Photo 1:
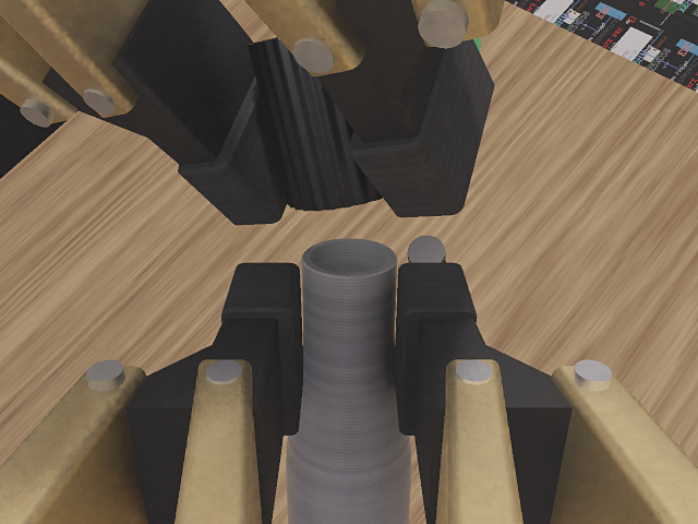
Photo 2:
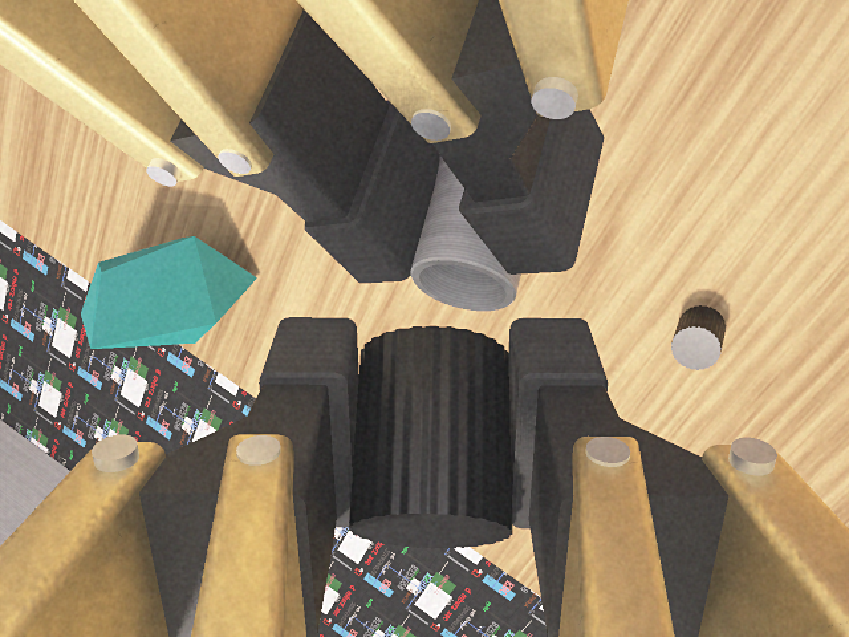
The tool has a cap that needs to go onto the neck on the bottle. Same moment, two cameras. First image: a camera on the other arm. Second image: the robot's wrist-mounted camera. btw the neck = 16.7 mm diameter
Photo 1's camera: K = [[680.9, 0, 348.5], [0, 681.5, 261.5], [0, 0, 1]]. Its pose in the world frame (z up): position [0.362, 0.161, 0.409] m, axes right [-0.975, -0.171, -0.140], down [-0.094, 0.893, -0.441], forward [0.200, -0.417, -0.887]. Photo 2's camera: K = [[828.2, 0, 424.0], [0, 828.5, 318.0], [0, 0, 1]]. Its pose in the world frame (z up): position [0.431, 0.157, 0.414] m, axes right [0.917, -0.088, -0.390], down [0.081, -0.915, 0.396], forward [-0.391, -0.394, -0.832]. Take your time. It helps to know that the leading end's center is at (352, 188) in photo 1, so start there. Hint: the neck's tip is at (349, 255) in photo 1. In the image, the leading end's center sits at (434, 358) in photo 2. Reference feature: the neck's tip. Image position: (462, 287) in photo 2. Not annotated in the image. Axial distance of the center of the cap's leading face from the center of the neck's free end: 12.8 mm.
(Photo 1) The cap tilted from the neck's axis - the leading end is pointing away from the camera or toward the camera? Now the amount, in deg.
toward, 4 deg

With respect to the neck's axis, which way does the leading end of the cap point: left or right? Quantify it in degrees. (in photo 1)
right, 12 deg

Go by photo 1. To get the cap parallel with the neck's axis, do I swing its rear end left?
no

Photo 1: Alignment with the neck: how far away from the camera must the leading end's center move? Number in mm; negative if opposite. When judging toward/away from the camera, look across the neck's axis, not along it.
1.6

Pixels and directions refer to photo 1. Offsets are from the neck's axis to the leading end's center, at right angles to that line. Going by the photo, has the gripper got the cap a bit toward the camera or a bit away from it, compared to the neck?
A bit toward the camera, 1.6 mm.
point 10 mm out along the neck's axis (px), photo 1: (349, 201)
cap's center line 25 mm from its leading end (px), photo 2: (430, 530)
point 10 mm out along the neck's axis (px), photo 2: (447, 345)
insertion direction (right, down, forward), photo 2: [0.24, -0.89, 0.39]
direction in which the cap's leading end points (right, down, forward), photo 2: [0.03, -0.90, 0.44]
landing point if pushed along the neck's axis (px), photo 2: (454, 282)
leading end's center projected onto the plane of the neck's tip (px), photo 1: (352, 259)
